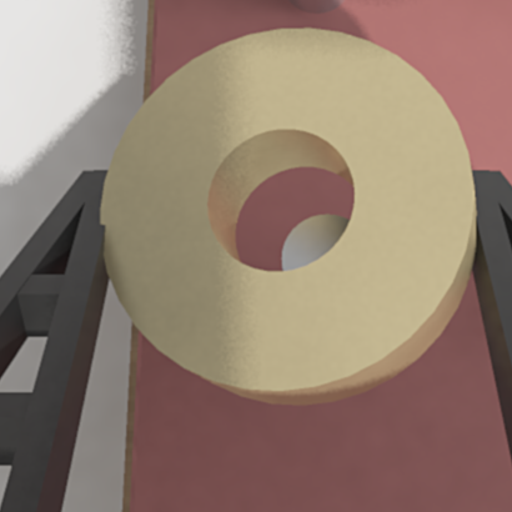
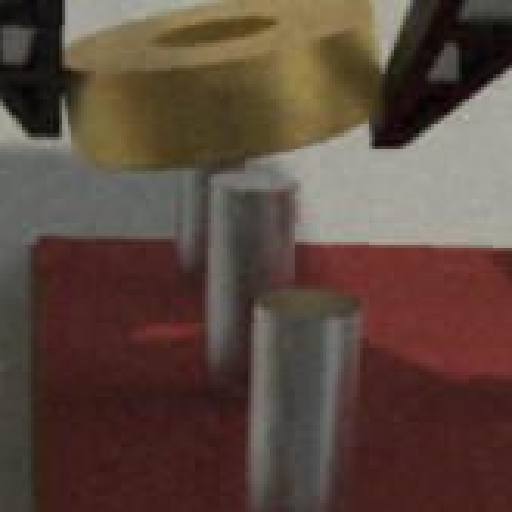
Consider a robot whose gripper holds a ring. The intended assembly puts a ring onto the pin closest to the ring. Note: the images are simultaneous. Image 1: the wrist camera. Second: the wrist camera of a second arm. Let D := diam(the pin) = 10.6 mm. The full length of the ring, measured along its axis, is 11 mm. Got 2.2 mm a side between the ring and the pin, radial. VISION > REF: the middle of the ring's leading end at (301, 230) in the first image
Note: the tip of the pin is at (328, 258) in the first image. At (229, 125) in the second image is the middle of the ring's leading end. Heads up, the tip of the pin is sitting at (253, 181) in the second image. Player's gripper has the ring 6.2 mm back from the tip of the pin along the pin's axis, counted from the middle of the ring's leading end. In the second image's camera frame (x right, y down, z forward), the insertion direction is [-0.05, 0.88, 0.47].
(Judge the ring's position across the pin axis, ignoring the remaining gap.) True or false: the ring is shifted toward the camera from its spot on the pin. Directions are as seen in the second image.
False
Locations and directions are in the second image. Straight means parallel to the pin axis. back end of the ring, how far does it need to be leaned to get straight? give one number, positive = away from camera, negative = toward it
+2°
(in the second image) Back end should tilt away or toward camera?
away
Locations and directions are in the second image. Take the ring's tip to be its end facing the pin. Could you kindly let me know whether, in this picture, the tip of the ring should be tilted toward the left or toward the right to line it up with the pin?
The tip should be tilted toward the left.
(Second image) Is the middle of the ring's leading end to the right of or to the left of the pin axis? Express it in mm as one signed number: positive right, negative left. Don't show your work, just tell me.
-3.2
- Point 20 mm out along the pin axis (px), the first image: (335, 199)
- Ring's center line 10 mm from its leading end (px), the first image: (282, 201)
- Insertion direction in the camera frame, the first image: [0.00, 0.34, 0.94]
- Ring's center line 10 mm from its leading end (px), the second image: (215, 39)
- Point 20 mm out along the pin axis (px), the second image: (261, 7)
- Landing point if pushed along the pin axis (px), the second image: (227, 178)
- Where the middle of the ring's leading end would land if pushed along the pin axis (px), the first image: (300, 247)
